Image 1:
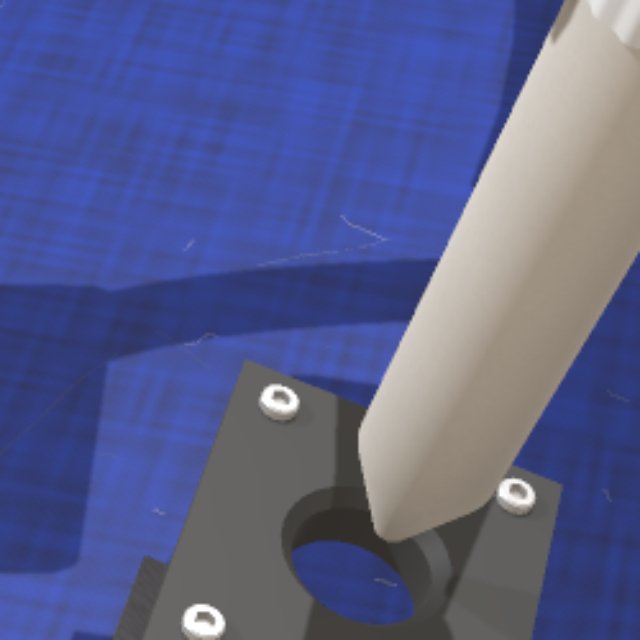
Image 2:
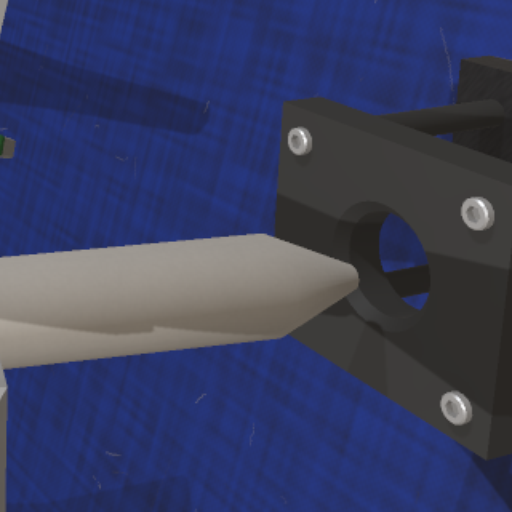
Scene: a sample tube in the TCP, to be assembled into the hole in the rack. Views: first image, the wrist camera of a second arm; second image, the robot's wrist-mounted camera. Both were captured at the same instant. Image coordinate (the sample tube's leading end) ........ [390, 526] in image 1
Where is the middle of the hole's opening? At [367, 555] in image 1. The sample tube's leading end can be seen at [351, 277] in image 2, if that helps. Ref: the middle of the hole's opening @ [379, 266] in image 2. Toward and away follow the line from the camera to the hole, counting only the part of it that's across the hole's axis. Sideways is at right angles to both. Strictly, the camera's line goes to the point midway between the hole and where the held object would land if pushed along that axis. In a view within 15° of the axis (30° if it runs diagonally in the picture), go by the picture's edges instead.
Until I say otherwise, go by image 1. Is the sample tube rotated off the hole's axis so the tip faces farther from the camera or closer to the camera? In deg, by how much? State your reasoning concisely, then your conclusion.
If it were straight, the sample tube would be seen about 45° from end-on
It's seen about 37° from end-on
Its rear end leans 45 - 37 = 8° closer to the camera, so its tip points farther from the camera
So: farther, 8°

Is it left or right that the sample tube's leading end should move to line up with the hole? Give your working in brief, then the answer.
Tip at [390, 526], hole at [367, 555]
Gap along the axis ≈ 5.5 mm
Pushed straight in, it lands at [374, 557]
Its miss has a component of 7.9 px right
Scale that way ≈ 8.8 px/mm
Offset = 7.9 / 8.8 = 0.9 mm
So: left
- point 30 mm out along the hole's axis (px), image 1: [460, 373]
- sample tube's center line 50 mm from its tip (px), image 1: [548, 235]
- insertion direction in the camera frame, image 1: [-0.29, 0.58, 0.76]
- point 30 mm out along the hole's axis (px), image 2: [219, 297]
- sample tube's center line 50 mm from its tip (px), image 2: [48, 308]
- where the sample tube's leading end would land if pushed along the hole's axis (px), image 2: [379, 271]

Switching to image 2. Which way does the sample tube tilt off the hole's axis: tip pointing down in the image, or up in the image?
down

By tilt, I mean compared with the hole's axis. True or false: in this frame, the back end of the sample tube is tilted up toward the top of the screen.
True
